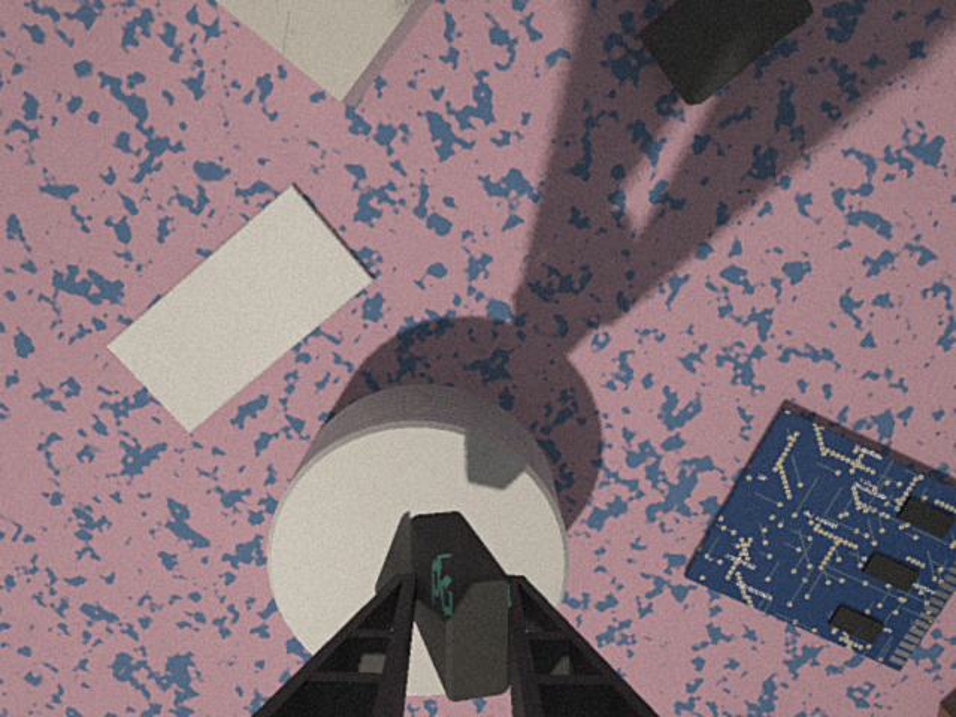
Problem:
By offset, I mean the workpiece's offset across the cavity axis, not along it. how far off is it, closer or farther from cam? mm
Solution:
closer, 11 mm
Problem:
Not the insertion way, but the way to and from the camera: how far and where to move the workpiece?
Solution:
11 mm farther from the camera
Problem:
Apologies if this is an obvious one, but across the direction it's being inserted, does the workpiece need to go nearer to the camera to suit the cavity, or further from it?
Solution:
further
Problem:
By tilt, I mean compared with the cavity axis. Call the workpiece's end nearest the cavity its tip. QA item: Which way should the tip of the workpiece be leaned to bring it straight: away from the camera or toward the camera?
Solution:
The tip should be leaned 7° toward the camera.
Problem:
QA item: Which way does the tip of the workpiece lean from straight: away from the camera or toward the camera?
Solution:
The tip leans 7° away from the camera.
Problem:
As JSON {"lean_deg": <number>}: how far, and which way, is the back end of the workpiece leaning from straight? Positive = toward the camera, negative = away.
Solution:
{"lean_deg": 7}
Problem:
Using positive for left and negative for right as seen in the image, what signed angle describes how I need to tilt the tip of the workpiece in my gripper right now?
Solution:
-15°
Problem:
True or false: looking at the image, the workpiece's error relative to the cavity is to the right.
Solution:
True
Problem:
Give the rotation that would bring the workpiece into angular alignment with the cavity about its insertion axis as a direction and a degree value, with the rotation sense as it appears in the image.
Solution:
clockwise 19 deg
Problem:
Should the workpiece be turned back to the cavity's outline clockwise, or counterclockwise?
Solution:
clockwise
